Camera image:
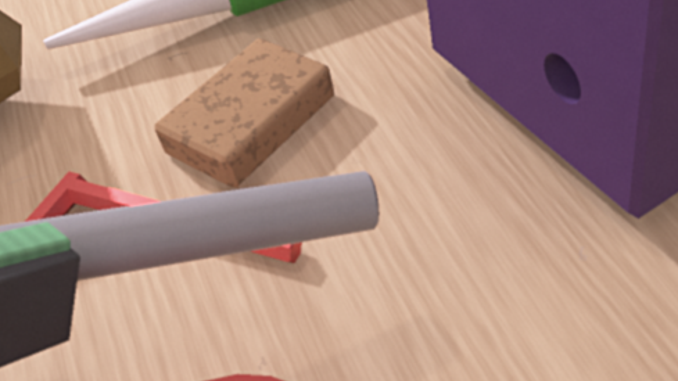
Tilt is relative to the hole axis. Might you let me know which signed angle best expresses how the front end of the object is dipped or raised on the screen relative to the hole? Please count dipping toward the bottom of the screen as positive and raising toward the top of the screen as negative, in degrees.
+20.2°
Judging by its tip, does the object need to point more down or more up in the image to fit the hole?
up
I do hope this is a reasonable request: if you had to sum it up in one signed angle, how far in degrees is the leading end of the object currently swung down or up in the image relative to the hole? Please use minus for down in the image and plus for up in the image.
-20.2°
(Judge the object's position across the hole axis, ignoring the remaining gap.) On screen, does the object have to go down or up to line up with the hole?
Up
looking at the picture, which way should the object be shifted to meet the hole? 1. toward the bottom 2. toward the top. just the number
2
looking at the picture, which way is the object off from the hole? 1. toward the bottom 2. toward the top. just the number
1
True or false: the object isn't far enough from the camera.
False
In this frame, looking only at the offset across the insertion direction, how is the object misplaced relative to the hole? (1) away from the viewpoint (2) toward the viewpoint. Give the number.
1
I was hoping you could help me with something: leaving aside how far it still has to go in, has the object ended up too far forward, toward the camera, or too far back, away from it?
back
